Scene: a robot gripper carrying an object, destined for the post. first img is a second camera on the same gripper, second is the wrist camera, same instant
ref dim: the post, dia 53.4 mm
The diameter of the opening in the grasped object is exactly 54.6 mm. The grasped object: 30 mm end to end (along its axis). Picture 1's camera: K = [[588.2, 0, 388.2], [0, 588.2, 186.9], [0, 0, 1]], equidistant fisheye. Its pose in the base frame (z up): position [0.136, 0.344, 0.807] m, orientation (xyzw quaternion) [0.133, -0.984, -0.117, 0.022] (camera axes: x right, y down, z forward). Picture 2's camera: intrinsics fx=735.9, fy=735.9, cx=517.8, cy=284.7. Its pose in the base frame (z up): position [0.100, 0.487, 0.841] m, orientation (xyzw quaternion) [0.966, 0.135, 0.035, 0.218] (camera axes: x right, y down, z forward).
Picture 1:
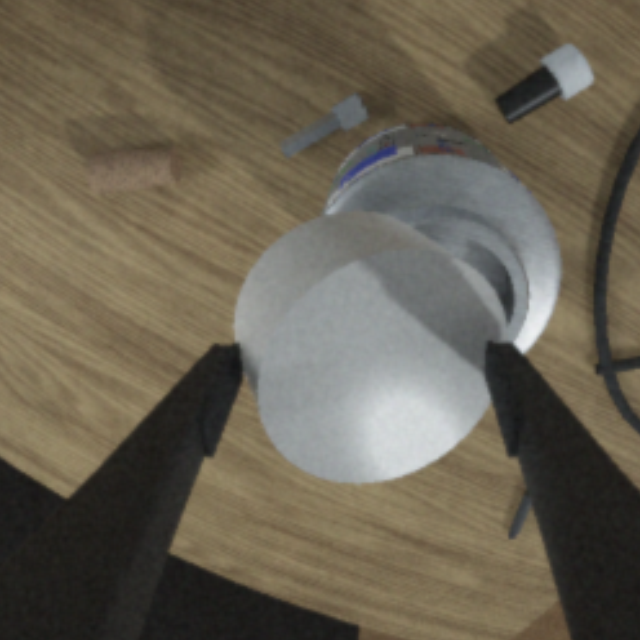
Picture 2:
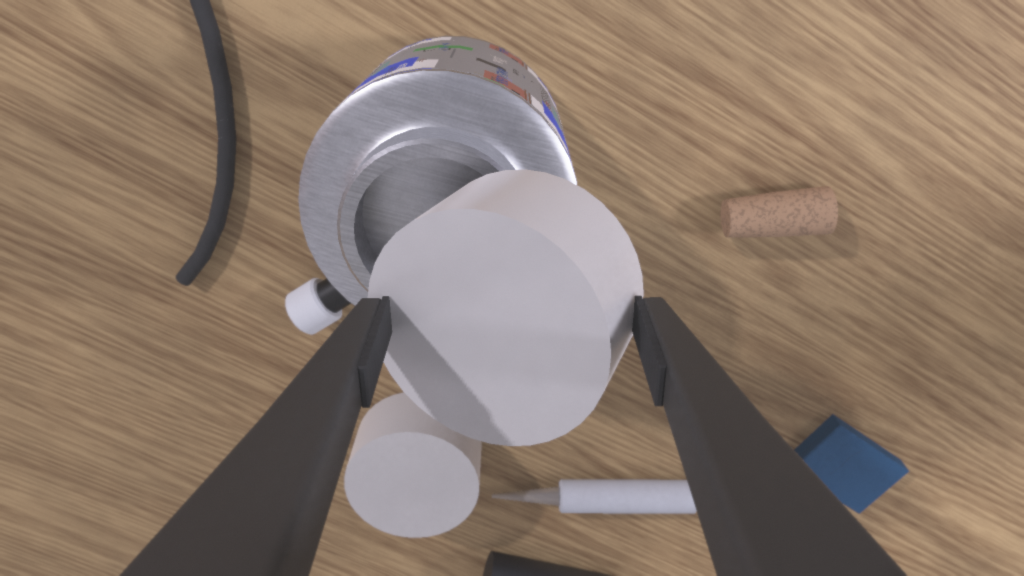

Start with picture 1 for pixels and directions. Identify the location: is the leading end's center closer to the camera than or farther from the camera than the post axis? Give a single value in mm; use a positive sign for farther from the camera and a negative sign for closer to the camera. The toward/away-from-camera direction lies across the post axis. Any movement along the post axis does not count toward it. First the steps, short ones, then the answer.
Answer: Picture 1: leading end at (346, 319), post at (440, 306)
Picture 2: leading end at (530, 280), post at (434, 235)
Let g be the gap along the axis, d the offset away from picture 1's camera, and s the offset to the right in picture 1
s ≈ -25.8 mm
In picture 1 it looks -1.7 mm out along the axis: 0.44 g + 0.89 d + 0.15 s = -1.7
In picture 2 it looks 4.9 mm out along the axis: 0.38 g - 0.88 d + 0.3 s = 4.9
Solving: g = 18.1 mm, d = -6.5 mm
Answer: -6.5

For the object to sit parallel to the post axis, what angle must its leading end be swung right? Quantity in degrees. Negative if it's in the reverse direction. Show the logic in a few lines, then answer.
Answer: Leading end at (346, 319)
30 mm back along its center line: (391, 377)
If it were straight, that would be at (339, 382)
The difference has a component of 52.5 px right
At about 4.71 px/mm, that's 52.5 / 4.71 = 11.1 mm
Its tail end leans asin(11.1 / 30) = 22° that way, so its leading end points left
Answer: 22

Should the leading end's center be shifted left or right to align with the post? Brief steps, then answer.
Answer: Leading end at (346, 319), post at (440, 306)
Gap along the axis ≈ 18.3 mm
Pushed straight on, it lands at (350, 291)
Its miss has a component of 90.0 px left
Scale that way ≈ 3.49 px/mm
Offset = 90.0 / 3.49 = 25.8 mm
Answer: right

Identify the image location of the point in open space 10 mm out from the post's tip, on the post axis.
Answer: (444, 321)

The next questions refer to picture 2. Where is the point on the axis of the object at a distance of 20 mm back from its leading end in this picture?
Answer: (500, 314)

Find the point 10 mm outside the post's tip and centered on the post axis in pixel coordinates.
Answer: (430, 249)

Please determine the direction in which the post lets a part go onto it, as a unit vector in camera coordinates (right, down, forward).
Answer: [-0.01, -0.43, 0.90]

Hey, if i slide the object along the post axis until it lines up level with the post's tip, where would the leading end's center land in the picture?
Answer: (529, 252)
